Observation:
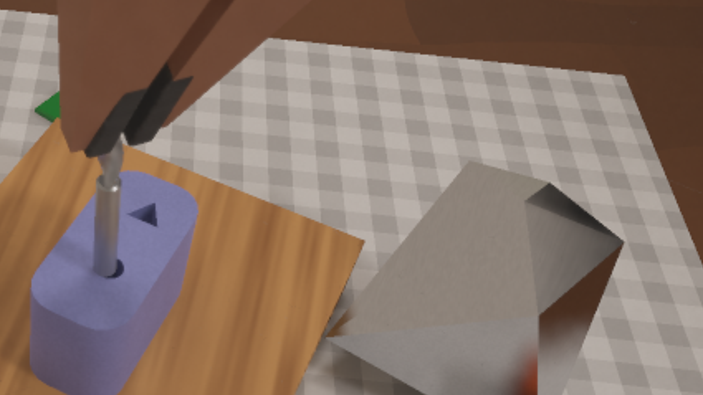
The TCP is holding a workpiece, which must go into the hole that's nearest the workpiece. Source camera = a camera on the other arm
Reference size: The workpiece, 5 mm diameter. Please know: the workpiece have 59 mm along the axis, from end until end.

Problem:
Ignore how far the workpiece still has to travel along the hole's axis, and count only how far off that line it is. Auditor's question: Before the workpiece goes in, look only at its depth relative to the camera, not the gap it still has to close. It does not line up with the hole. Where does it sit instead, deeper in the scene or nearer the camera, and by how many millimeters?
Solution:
Nearer the camera, 0.8 mm
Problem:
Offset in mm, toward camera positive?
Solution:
0.8 mm
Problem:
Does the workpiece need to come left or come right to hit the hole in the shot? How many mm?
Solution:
Right, 1.0 mm
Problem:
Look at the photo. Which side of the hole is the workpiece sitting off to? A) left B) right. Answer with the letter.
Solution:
A
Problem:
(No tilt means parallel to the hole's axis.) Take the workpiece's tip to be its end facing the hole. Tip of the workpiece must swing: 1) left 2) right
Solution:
1
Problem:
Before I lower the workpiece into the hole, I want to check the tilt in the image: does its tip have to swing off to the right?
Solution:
No
